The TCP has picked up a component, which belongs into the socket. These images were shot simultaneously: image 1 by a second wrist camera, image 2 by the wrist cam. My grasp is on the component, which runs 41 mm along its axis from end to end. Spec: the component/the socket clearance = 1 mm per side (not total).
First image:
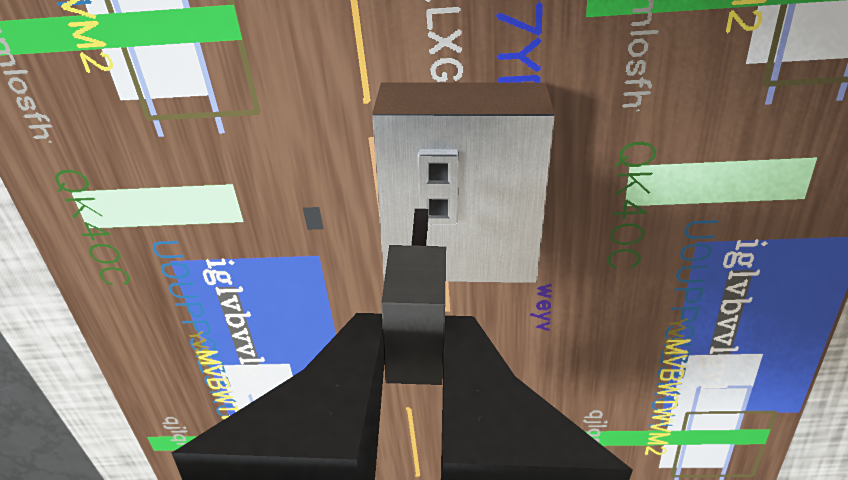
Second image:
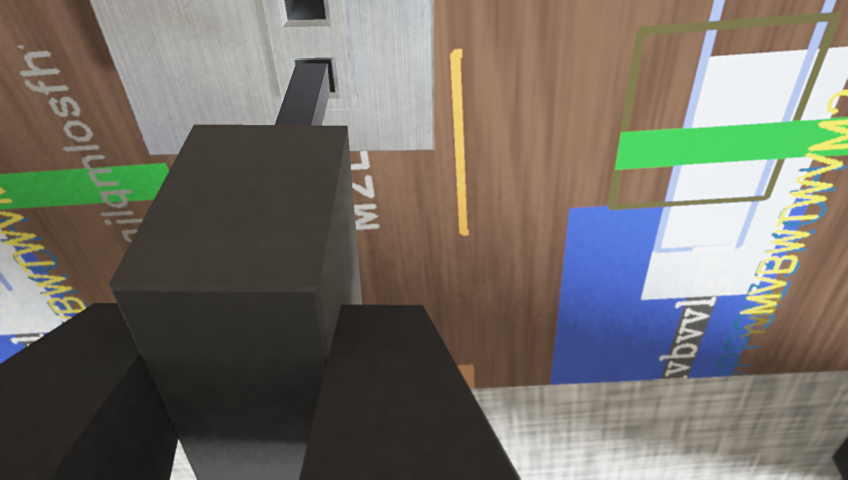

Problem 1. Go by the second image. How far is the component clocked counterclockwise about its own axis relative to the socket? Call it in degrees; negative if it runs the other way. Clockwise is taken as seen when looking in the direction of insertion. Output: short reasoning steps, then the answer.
Across its tip, its midline runs from (303, 122) to (333, 122)
Matched to the socket, that would run from (303, 122) to (332, 122)
So it's rolled about 1° clockwise
Final answer: -1

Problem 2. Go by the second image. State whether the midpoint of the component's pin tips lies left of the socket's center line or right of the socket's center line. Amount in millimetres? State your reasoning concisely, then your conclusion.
Tip at (318, 122), socket at (309, 42)
Gap along the axis ≈ 21.7 mm
Pushed straight in, it lands at (335, 41)
Its miss has a component of 24.8 px right
Scale that way ≈ 6.92 px/mm
Offset = 24.8 / 6.92 = 3.6 mm
Final answer: 3.6 mm right

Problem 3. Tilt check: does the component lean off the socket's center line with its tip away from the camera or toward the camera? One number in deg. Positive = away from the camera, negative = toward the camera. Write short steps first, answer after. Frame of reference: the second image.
If it were straight, the component would be seen about 34° from end-on
It's seen about 32° from end-on
Its tail end leans 34 - 32 = 2° toward the camera, so its tip points away from the camera
Final answer: 2

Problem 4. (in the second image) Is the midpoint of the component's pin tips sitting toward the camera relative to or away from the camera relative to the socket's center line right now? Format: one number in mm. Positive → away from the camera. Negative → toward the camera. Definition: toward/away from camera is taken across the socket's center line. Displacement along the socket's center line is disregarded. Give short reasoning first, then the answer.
The second image: tip at (318, 122), socket at (309, 42)
The first image: tip at (421, 232), socket at (438, 191)
Let g be the gap along the axis, d the offset away from the second image's camera, and s the offset to the right in the second image
s ≈ 3.6 mm
In the second image it looks 8.8 mm out along the axis: 0.47 g + 0.88 d - 0.03 s = 8.8
In the first image it looks 11.2 mm out along the axis: 0.5 g - 0.83 d - 0.24 s = 11.2
Solving: g = 21.7 mm, d = -1.5 mm
Final answer: -1.5

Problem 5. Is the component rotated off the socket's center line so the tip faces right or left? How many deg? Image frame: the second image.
1° right

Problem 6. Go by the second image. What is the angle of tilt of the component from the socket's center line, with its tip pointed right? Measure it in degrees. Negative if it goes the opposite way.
1

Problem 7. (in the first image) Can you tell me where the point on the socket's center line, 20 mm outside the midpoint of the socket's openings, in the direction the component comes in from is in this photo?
(436, 228)

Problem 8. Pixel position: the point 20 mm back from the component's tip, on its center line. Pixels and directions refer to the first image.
(418, 282)

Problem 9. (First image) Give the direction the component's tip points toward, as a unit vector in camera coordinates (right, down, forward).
[0.04, -0.61, 0.79]

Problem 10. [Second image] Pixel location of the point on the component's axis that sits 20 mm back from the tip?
(292, 225)

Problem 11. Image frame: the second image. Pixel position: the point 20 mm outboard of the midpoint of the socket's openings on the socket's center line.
(289, 116)

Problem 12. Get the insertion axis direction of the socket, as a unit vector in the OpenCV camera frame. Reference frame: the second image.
[-0.01, -0.69, 0.72]

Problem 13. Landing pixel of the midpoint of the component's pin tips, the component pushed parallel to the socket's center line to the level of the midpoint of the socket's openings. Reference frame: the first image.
(425, 191)

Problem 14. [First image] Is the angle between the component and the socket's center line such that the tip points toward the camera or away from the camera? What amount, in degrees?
3° toward

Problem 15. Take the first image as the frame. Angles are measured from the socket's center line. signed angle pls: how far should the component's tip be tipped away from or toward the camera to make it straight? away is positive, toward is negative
+3°

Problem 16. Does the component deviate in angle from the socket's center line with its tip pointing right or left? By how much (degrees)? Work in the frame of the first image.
1° left
